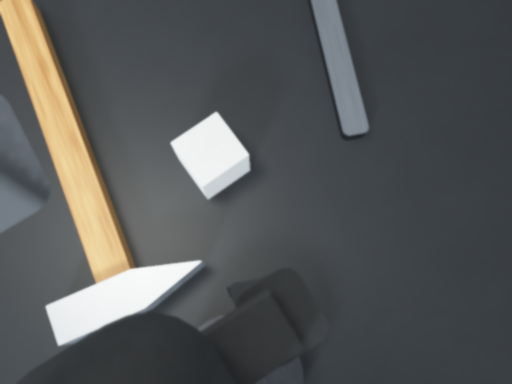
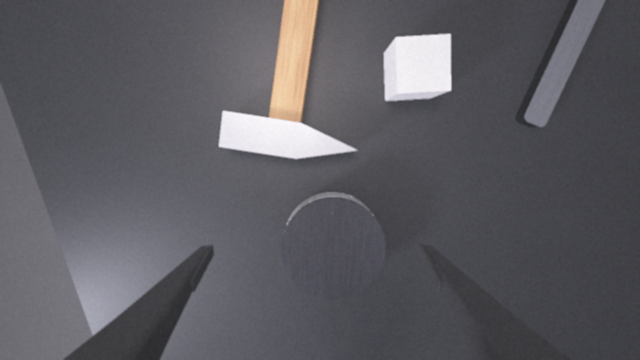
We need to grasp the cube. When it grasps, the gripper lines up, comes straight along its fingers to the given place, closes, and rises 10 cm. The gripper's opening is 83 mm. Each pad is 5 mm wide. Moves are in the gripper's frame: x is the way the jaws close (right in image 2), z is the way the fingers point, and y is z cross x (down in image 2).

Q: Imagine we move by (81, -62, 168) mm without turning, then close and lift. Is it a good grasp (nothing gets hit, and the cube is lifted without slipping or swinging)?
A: Yes
